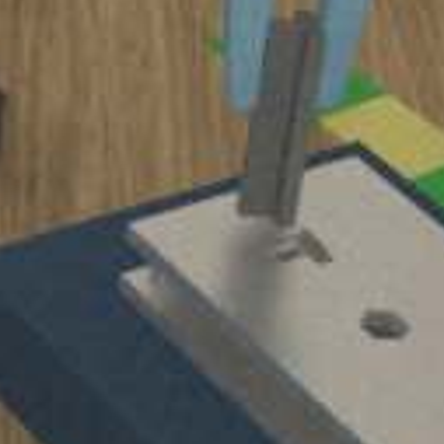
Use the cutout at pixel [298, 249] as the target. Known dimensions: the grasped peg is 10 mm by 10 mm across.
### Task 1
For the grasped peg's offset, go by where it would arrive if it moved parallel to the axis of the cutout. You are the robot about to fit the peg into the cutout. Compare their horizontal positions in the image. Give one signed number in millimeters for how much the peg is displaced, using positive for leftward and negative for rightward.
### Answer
+8 mm

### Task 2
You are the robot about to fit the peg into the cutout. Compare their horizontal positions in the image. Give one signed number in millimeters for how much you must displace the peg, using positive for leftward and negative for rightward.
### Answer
-8 mm

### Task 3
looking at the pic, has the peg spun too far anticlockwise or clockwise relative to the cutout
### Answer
clockwise

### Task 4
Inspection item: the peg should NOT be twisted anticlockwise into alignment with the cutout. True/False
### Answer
False

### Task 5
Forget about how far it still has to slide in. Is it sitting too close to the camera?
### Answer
No
